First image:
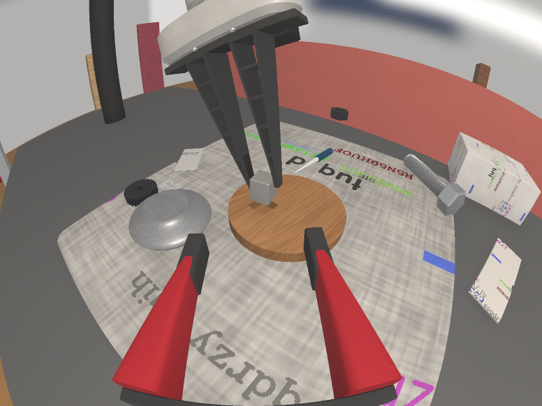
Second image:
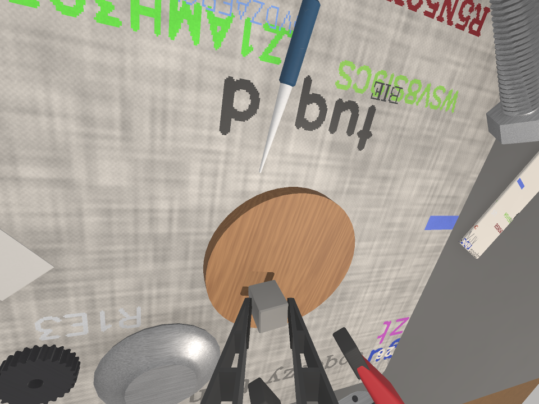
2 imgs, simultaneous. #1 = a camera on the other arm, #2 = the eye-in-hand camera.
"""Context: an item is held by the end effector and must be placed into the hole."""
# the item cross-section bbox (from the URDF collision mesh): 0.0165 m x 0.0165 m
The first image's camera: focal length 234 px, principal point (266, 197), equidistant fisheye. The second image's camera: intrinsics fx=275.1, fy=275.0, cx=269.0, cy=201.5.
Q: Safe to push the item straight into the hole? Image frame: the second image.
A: No. Turn the item 18.2 deg clockwise, as seen from its tail end. Then slide it straight in.

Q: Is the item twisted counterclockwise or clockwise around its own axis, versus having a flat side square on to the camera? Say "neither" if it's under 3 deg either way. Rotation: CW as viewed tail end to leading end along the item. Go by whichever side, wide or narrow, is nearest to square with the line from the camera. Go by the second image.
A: clockwise
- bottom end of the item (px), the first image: (263, 197)
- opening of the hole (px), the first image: (263, 205)
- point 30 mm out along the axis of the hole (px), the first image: (263, 175)
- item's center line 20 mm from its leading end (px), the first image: (263, 177)
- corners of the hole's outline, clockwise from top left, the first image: (247, 205), (263, 195), (278, 205), (263, 215)
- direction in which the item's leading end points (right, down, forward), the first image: [-0.03, 0.79, 0.61]
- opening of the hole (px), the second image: (257, 283)
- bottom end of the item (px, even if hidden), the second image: (261, 292)
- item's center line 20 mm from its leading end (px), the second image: (273, 318)
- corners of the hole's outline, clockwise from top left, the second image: (248, 270), (275, 272), (266, 295), (239, 295)
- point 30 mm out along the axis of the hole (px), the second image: (275, 321)
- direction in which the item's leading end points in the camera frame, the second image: [-0.34, -0.41, 0.85]
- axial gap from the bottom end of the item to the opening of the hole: 0.79 cm
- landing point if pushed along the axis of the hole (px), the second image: (257, 283)
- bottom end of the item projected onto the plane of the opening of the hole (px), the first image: (263, 205)
